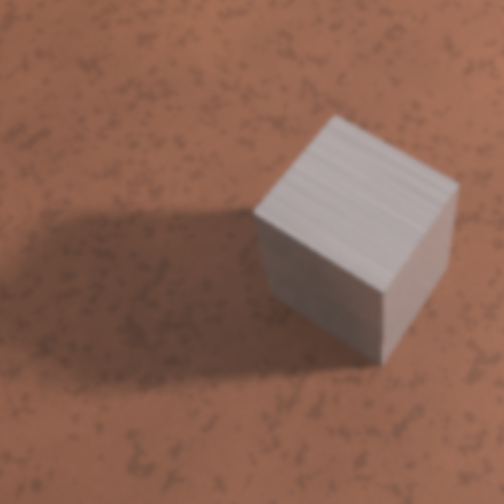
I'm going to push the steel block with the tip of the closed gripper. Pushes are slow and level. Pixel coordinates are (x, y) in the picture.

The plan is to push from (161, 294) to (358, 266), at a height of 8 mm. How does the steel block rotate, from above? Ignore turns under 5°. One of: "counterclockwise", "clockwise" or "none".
none
